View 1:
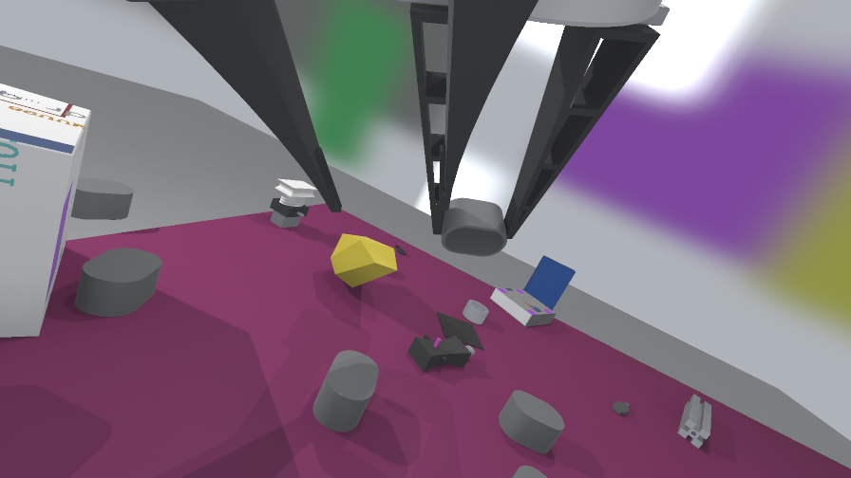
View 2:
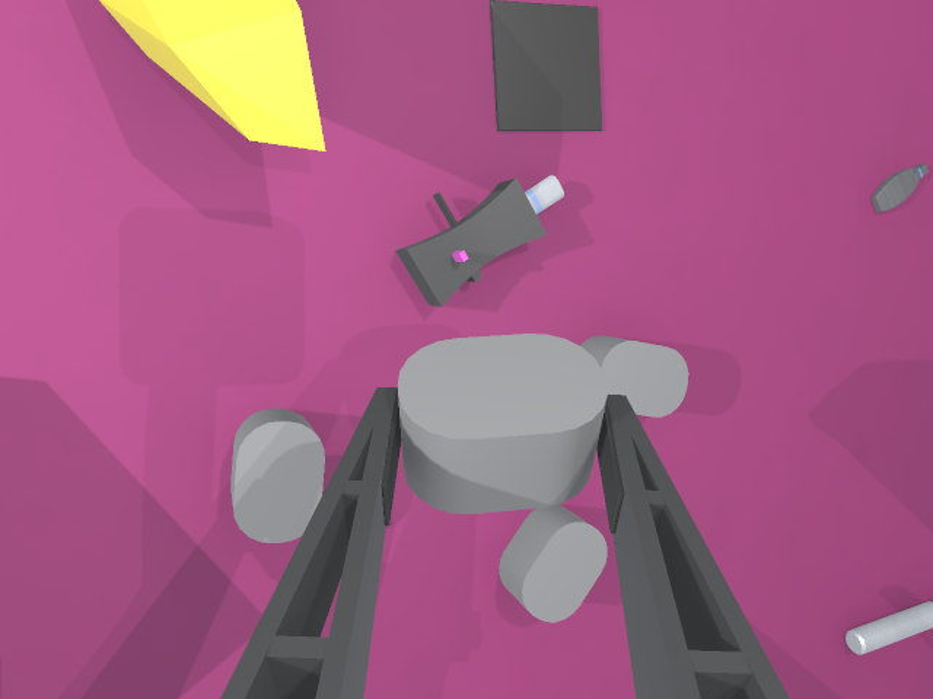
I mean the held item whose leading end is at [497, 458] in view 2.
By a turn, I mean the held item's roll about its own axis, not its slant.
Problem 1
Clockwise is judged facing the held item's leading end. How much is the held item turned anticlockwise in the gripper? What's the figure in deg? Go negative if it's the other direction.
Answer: -8.2
